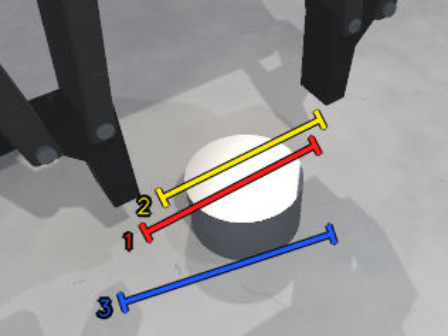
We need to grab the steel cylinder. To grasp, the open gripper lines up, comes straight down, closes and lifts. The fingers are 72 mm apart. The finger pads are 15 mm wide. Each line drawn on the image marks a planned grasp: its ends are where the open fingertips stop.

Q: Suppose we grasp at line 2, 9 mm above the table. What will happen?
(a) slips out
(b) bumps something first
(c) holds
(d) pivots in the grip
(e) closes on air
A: a
